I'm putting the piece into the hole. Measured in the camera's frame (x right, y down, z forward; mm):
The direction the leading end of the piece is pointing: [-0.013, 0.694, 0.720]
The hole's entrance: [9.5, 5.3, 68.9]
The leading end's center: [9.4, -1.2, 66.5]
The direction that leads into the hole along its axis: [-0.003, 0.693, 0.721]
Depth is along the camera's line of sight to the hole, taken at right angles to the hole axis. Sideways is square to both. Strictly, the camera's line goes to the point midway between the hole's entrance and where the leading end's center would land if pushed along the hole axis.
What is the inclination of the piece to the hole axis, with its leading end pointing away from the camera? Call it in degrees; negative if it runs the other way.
0
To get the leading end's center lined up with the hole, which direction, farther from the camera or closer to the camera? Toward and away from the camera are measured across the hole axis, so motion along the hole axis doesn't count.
Closer
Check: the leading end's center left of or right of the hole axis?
Left
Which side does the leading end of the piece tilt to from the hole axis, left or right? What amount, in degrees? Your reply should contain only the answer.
Left, 1 degree
